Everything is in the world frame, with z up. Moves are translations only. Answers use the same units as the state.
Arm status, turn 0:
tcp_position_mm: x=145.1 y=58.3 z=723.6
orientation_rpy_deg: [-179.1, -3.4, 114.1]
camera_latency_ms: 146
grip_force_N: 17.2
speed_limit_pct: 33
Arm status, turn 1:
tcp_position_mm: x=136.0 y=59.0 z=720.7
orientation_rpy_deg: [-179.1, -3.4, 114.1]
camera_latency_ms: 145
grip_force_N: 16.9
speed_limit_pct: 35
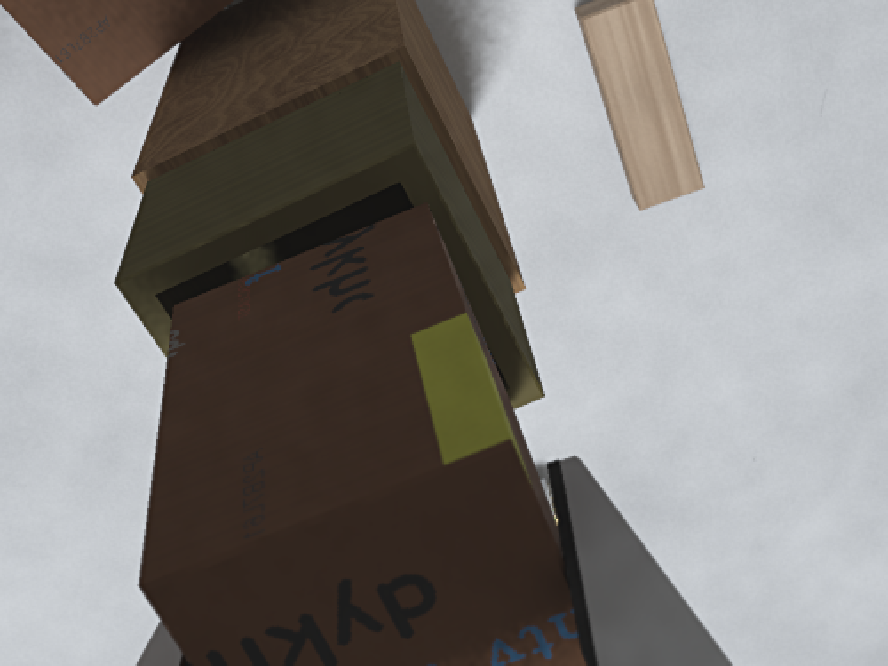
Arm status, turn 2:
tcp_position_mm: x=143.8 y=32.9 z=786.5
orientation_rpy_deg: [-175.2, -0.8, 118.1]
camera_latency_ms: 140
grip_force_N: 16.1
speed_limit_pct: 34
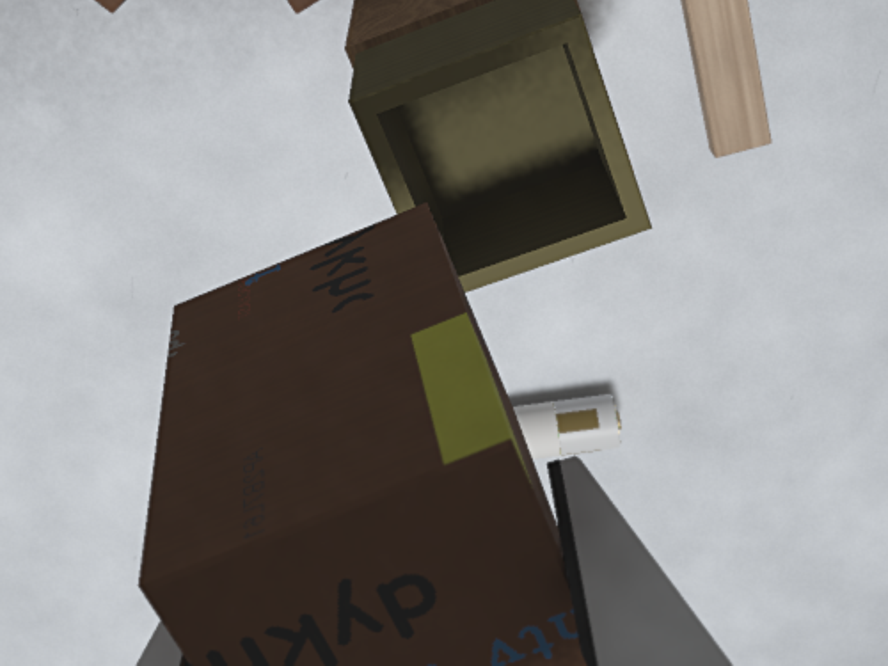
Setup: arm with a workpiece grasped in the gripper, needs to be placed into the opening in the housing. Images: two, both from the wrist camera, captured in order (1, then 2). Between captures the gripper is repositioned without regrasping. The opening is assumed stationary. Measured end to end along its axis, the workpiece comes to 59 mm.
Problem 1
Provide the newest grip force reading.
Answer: 16.1 N
